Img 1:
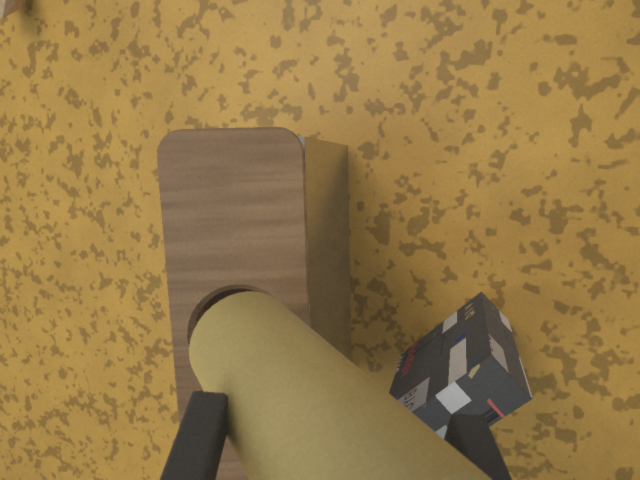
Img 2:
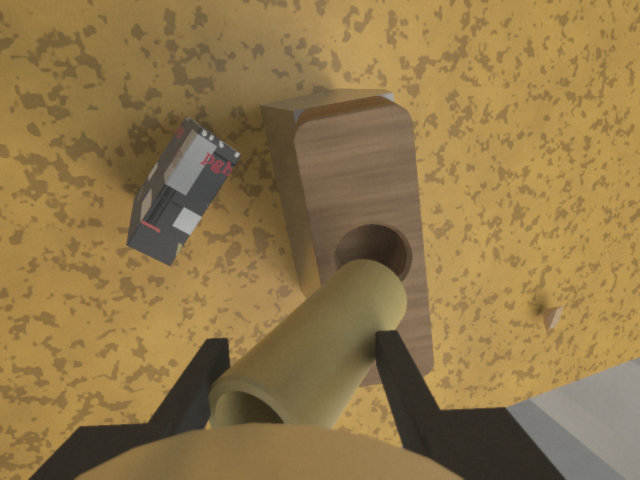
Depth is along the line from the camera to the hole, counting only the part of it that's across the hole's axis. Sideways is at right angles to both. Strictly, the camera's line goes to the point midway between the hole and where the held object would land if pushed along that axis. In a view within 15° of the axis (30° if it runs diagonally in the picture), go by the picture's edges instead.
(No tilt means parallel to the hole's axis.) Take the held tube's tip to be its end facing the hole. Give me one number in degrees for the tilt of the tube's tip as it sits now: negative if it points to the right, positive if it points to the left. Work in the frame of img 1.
+27.7°

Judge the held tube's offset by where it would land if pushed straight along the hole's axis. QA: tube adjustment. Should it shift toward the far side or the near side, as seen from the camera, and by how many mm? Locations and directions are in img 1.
Far side, 6.3 mm

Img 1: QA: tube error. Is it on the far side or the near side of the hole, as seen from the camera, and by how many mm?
Near side, 6.3 mm

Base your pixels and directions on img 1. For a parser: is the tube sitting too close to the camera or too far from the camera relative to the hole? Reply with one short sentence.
It is too close to the camera.

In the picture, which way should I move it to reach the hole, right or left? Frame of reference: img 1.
left
